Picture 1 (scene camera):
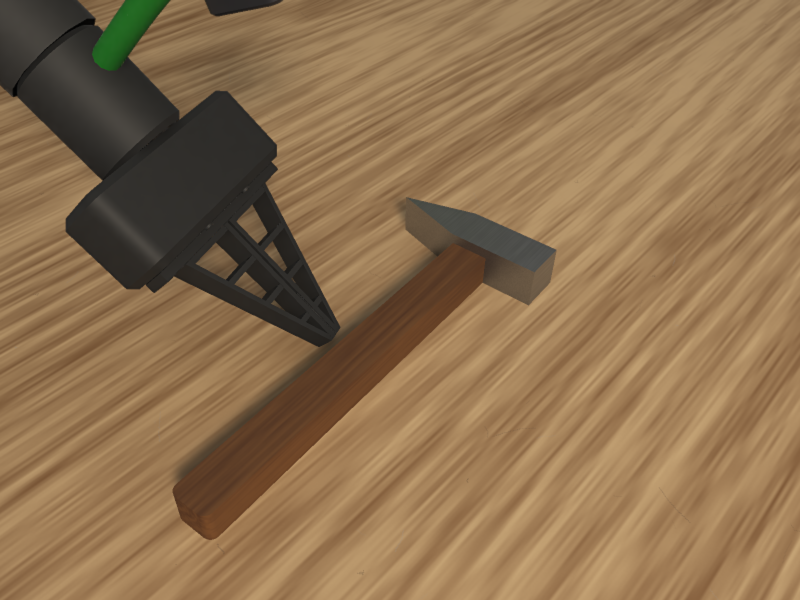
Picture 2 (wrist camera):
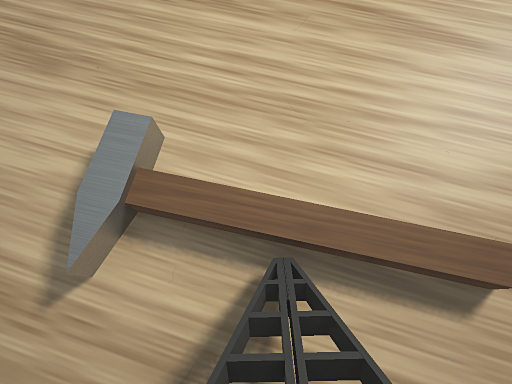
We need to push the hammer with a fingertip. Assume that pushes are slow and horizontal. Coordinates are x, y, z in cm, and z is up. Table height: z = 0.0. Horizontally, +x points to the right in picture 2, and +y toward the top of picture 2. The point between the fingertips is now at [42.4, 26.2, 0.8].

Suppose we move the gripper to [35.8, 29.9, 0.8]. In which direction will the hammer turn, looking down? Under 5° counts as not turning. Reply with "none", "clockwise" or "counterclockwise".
counterclockwise

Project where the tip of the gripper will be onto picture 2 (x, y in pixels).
[174, 204]

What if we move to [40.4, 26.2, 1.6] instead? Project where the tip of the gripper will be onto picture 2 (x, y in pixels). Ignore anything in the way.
[247, 264]
